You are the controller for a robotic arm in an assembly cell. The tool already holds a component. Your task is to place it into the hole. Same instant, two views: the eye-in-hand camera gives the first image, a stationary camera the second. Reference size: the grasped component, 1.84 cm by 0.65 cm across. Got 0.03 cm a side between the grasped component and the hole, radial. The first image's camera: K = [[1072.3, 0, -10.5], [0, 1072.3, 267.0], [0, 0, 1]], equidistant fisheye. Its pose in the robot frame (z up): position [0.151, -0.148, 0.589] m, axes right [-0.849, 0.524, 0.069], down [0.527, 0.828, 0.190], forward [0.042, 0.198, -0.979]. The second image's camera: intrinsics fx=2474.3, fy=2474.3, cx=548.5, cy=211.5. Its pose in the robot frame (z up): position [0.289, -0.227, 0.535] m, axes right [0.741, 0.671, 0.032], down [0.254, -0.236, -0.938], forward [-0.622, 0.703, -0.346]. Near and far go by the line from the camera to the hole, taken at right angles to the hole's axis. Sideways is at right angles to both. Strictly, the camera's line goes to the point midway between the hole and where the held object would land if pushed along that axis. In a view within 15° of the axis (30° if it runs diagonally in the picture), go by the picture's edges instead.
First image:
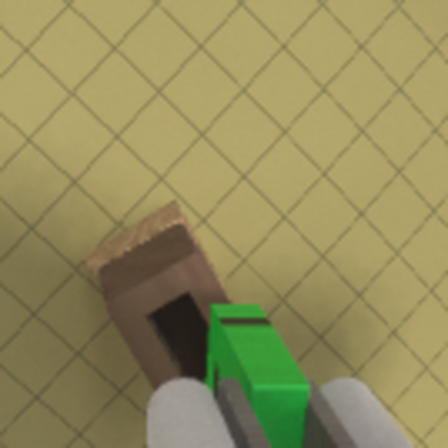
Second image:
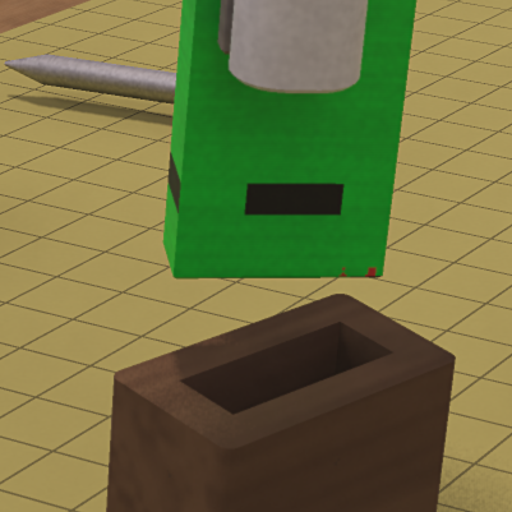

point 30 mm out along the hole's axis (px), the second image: (317, 52)
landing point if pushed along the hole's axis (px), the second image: (264, 350)
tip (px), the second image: (272, 262)
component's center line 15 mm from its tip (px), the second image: (288, 107)
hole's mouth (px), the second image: (288, 366)
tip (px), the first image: (230, 368)
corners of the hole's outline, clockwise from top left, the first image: (144, 315), (188, 290), (249, 398), (207, 422)

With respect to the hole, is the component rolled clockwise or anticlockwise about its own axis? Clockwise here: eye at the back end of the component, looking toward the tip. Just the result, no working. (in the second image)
clockwise
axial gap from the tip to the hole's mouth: 9 mm

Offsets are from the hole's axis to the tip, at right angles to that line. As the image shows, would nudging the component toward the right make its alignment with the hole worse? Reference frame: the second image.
No

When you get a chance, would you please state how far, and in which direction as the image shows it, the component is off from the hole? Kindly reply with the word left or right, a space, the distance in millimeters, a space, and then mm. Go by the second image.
left 2 mm

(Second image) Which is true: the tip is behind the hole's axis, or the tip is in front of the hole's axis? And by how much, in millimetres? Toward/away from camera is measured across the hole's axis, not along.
behind, 3 mm

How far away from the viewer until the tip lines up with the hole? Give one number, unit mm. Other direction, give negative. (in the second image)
-3
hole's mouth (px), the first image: (198, 357)
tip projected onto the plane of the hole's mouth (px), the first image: (219, 347)

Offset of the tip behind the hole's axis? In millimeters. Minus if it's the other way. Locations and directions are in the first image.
0

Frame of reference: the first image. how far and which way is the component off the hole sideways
3 mm right

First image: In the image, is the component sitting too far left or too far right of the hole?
Right
